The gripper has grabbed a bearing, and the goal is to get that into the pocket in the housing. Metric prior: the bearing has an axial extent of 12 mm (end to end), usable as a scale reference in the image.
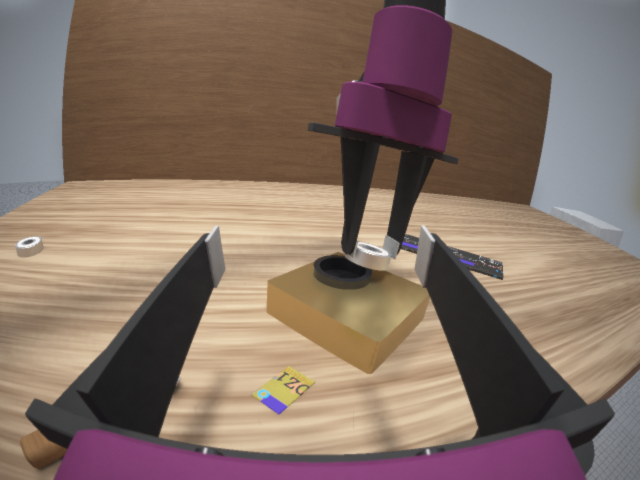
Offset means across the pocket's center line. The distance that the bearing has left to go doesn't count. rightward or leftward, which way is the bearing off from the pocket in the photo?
rightward

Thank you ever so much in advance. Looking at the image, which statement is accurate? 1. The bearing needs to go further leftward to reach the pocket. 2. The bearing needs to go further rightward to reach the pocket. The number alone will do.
1

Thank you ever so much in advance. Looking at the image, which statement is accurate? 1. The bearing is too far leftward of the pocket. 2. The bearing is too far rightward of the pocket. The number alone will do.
2

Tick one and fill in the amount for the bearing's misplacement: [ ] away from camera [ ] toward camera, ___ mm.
Away from camera, 7.4 mm

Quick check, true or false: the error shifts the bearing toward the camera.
False

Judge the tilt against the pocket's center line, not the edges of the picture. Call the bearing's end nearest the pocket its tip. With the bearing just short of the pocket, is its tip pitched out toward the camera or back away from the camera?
Out toward the camera

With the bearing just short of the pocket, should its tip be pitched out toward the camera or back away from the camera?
Back away from the camera

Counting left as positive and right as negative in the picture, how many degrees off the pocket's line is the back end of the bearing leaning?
-8°
